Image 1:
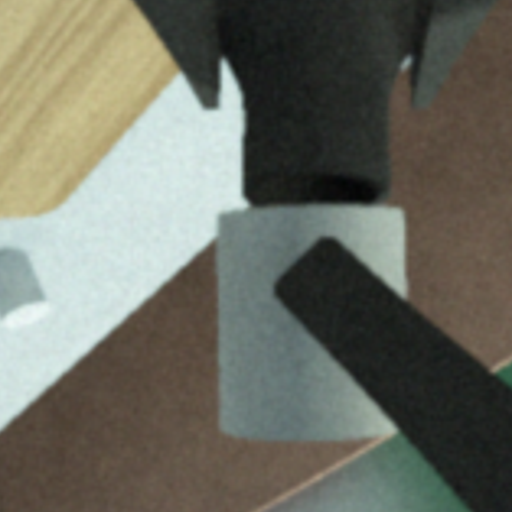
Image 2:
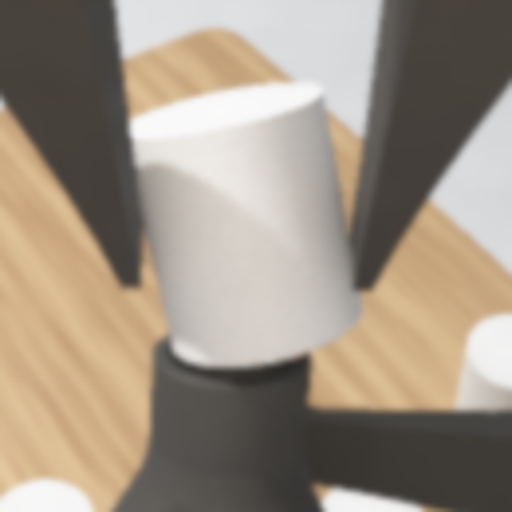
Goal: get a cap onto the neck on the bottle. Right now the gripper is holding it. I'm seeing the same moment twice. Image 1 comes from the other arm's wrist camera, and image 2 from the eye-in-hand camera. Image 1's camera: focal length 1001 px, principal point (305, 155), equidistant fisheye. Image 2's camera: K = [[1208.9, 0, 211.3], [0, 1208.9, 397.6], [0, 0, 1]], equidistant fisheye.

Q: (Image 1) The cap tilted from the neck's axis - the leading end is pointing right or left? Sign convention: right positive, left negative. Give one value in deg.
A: -1
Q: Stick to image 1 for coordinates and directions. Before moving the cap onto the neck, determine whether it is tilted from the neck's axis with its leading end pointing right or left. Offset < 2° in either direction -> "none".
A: none
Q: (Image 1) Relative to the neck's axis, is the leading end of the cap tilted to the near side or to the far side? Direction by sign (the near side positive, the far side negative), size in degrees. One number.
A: 15
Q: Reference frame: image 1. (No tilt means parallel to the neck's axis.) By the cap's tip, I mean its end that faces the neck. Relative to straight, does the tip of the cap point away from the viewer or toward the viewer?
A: toward
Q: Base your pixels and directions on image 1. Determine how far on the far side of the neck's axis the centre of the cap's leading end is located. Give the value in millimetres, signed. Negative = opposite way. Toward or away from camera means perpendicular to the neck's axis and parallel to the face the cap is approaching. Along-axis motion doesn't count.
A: -4.5
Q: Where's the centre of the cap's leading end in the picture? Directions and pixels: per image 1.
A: (310, 212)
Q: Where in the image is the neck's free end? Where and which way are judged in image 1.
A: (316, 196)
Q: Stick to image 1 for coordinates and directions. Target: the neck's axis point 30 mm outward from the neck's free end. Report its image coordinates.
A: (316, 394)
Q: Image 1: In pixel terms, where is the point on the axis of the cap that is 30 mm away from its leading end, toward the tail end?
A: (314, 418)
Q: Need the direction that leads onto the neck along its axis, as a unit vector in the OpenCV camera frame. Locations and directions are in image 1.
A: [0.00, -0.92, 0.39]
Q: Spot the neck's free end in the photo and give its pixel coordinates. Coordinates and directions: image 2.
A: (232, 352)
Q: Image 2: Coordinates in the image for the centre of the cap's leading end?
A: (267, 326)
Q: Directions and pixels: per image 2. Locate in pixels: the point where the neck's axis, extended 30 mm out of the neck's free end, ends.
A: (246, 143)
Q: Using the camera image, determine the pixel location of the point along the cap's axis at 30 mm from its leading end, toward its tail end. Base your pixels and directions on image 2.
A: (223, 117)
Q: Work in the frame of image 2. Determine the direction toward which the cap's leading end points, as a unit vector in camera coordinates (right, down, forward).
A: [0.21, 0.90, 0.39]
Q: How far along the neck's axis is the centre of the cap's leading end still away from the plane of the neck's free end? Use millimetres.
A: 4.1 mm
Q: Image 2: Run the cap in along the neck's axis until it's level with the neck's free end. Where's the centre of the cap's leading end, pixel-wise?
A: (265, 354)
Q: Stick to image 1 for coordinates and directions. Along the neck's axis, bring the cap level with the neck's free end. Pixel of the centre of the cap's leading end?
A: (310, 185)
